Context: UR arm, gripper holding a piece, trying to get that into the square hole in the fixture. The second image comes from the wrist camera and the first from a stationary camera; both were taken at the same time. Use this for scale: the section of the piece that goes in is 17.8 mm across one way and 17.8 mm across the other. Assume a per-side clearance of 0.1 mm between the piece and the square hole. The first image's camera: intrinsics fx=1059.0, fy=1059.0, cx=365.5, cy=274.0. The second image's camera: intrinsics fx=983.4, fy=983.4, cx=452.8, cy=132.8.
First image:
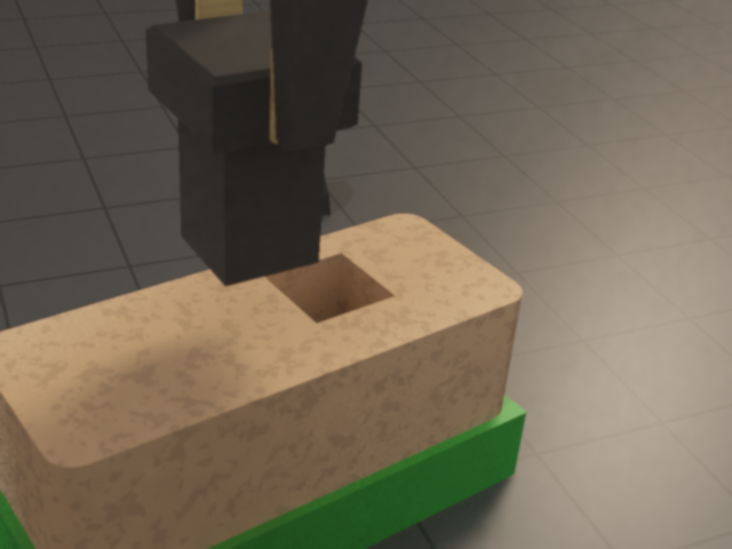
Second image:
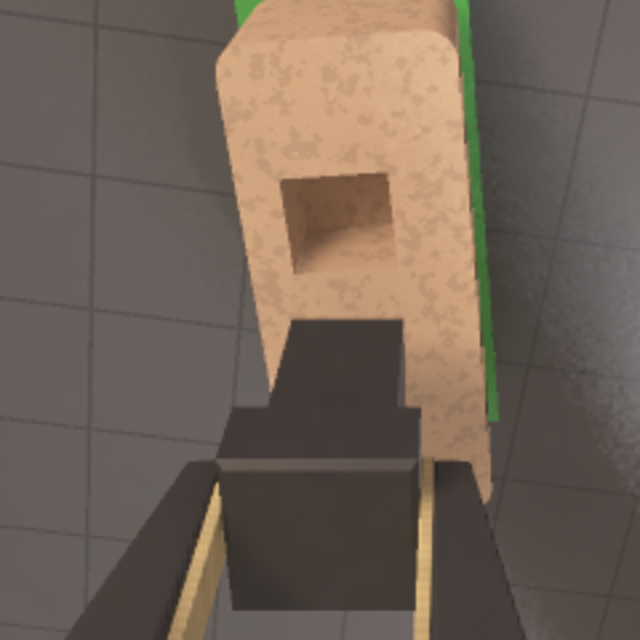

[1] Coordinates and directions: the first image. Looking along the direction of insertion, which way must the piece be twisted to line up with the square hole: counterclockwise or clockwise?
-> counterclockwise
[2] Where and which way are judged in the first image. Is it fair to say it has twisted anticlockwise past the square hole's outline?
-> No
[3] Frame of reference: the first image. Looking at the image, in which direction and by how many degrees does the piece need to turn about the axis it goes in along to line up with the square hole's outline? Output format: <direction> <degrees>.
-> counterclockwise 4
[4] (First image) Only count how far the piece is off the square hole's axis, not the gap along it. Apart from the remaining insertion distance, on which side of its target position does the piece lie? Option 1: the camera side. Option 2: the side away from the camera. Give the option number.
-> 1
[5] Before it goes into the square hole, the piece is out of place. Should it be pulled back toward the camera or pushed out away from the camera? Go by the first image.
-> Pushed out
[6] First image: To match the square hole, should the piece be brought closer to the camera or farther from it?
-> Farther
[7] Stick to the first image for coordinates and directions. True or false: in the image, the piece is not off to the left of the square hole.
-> False
